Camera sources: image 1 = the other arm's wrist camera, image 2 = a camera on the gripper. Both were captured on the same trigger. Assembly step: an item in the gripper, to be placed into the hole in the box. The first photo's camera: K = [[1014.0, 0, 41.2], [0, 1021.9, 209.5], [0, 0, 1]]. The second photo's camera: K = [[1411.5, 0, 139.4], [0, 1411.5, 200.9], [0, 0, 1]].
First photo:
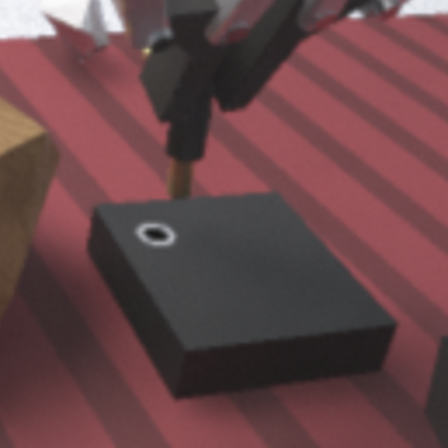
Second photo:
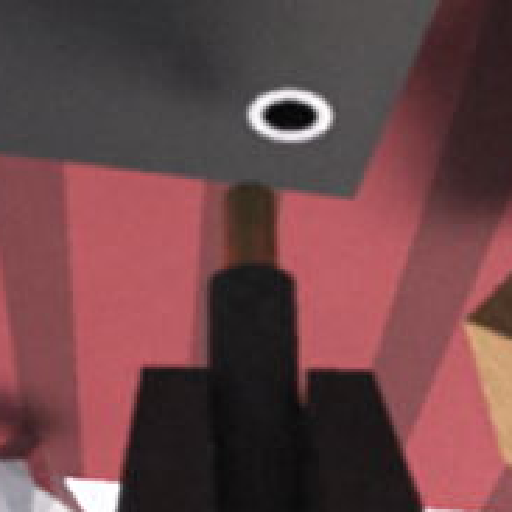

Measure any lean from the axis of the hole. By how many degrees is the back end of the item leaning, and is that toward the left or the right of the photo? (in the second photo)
3.7°, toward the right.
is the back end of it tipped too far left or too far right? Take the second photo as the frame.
right
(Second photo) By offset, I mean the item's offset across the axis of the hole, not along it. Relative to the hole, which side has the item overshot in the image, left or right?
Left
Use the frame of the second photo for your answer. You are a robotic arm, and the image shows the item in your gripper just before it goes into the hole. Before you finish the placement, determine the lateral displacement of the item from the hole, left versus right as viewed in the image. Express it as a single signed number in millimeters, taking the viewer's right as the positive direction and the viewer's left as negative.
-4 mm
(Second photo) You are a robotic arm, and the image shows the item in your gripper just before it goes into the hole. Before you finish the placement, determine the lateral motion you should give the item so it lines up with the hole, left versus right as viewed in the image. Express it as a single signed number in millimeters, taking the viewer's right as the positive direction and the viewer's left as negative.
+4 mm
